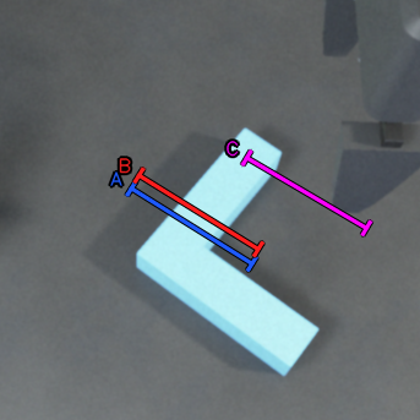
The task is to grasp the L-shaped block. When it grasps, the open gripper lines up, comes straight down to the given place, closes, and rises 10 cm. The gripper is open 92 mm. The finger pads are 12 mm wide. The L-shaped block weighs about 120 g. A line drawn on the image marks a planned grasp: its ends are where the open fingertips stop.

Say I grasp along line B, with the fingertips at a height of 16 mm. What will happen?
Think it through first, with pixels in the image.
Open fingertips: [139, 175] and [258, 249]
Way in: clear.
The fingers overlap it by 6 mm from their tips.
Width at the pads: 29 mm
Once gripped, the pads press on it head-on.
Weight: about 120 g
Center of mass: [223, 251], 26 mm horizontally from the middle of where it's gripped
The pads can hold that.
Answer: It's held firmly, and lifts cleanly.
